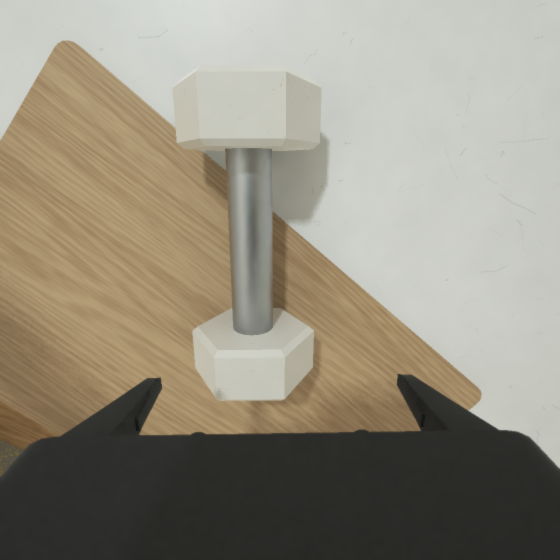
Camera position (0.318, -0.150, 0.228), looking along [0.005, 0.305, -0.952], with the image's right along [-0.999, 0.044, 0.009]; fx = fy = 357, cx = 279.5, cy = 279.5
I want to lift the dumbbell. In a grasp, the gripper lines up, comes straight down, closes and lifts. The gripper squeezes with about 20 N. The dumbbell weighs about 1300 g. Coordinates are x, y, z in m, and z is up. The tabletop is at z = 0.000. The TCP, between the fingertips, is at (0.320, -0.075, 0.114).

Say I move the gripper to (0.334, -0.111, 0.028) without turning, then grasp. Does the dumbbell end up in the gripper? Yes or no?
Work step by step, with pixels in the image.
Open fingertips: (176, 240) and (328, 238)
Their height above the table: 0.028 m
Way in: clear.
The fingers overlap it by 0.015 m from their tips.
Width at the pads: 0.023 m
Once gripped, the pads press on it head-on.
Weight: about 1300 g
Center of mass: (251, 244), 0.002 m horizontally from the middle of where it's gripped
The pads can hold that.
Answer: Yes

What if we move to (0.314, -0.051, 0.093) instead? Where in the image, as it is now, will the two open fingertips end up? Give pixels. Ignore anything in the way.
(197, 401) and (392, 398)

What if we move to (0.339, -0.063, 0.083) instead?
(145, 367) and (332, 364)

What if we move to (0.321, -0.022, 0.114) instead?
(179, 494) and (388, 490)

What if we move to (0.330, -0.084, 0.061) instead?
(172, 306) and (344, 303)

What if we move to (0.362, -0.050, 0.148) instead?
(2, 526) and (289, 521)

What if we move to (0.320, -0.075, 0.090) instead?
(178, 350) and (379, 347)

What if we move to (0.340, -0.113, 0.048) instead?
(152, 244) and (320, 242)
